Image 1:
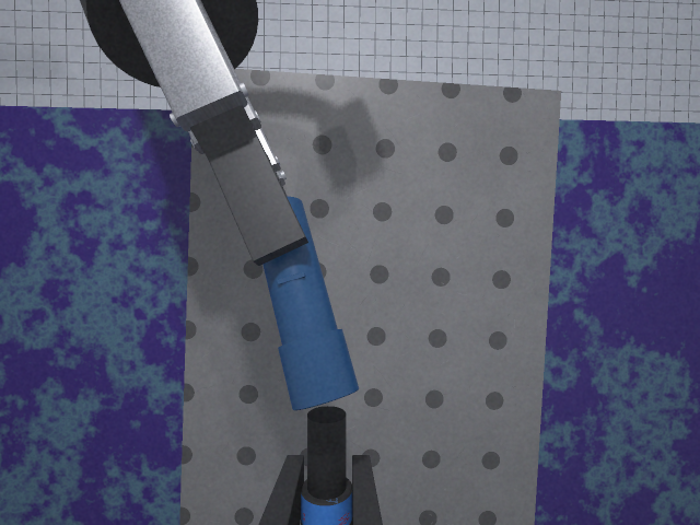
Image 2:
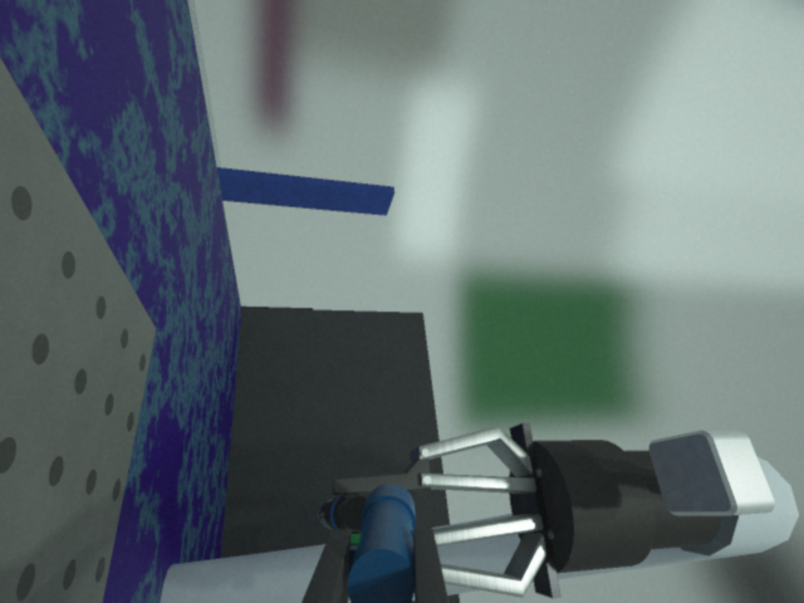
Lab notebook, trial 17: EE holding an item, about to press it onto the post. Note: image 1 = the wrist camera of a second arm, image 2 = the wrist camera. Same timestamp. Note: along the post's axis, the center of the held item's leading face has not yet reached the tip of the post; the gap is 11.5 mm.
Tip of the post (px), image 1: (326, 414)
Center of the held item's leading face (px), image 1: (326, 399)
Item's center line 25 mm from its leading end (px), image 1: (308, 330)
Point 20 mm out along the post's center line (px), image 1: (326, 363)
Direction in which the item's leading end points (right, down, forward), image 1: [0.28, 0.93, -0.24]
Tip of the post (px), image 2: (358, 512)
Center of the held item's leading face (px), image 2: (389, 509)
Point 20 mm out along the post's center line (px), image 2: (365, 512)
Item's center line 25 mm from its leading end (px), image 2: (387, 527)
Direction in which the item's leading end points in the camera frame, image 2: [0.01, 0.18, 0.98]
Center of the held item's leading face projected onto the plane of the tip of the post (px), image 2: (384, 509)
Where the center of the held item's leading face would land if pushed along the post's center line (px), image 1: (326, 431)
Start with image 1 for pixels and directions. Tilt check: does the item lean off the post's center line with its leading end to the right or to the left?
Right
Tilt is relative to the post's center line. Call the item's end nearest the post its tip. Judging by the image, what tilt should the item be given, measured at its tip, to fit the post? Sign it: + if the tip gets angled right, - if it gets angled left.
-15.2°
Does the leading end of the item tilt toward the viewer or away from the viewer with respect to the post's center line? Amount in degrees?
16.7 degrees toward
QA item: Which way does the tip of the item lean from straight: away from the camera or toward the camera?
The tip leans 16.7° toward the camera.
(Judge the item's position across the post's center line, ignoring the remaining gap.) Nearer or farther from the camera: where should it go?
farther
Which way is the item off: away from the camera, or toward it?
toward
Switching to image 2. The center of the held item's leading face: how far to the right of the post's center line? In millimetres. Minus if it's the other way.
14
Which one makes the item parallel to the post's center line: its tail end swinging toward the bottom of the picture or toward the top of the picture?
Up
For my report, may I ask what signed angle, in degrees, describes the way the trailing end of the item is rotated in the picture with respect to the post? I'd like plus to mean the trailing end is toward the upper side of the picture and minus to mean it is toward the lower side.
-17.0°
